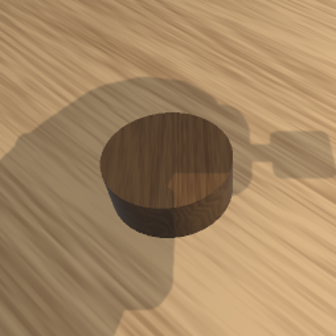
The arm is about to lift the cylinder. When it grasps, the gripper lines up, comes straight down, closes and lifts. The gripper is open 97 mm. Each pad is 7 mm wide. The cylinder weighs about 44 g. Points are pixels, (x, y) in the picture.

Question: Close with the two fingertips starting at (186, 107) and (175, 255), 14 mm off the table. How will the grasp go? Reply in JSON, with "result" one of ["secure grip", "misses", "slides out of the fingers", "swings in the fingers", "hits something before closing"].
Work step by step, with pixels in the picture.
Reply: Way in: clear.
The fingers overlap it by 10 mm from their tips.
Width at the pads: 62 mm
Once gripped, the pads press on it head-on.
Weight: about 44 g
Center of mass: (170, 172), 6 mm horizontally from the middle of where it's gripped
The pads can hold that.
Answer: {"result": "secure grip"}
